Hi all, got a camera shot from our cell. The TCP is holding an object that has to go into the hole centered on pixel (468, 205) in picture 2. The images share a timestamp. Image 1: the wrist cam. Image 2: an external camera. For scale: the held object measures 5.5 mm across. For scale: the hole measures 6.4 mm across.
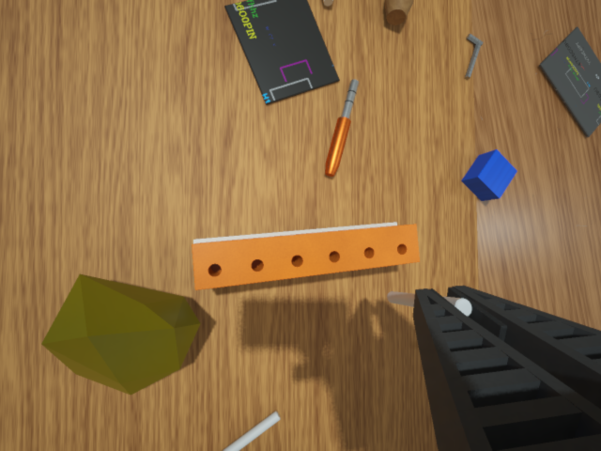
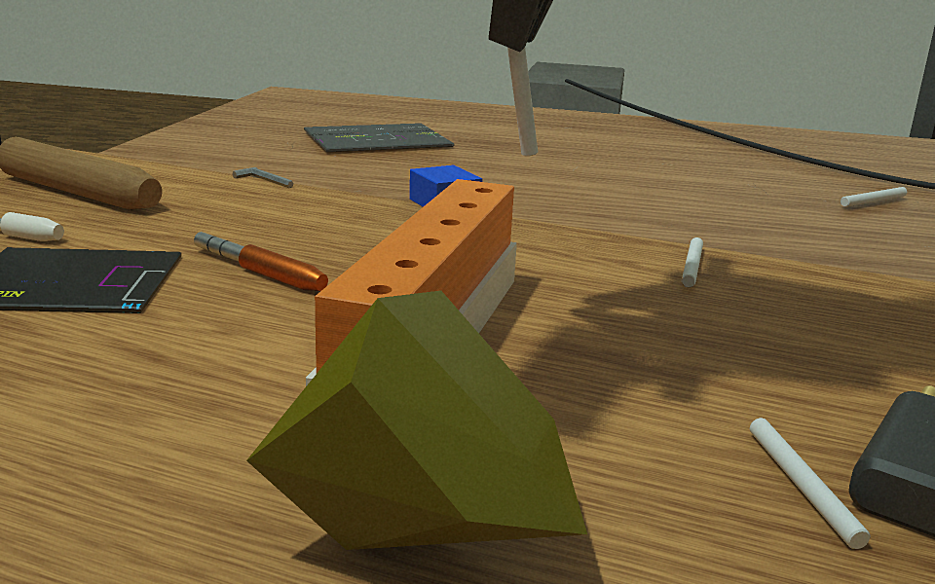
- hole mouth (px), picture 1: (369, 252)
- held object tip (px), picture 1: (392, 297)
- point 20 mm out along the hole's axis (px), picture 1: (389, 255)
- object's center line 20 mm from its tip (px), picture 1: (413, 300)
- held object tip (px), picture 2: (529, 153)
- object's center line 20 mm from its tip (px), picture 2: (522, 93)
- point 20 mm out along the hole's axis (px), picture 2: (470, 147)
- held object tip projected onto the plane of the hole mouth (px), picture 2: (525, 213)
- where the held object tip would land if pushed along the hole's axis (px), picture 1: (371, 289)
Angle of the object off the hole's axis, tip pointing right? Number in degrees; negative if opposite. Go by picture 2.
11
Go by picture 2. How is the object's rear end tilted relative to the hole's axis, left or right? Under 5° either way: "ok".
left
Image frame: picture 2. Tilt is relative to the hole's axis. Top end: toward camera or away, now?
toward
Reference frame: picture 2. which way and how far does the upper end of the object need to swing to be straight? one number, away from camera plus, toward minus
+4°
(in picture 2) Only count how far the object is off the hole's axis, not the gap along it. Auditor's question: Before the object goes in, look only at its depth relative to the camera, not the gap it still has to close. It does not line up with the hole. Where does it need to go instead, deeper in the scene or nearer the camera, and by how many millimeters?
Deeper in the scene, 5 mm
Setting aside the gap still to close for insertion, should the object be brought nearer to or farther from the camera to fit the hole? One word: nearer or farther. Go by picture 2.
farther
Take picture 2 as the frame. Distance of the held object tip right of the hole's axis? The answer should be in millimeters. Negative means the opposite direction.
19
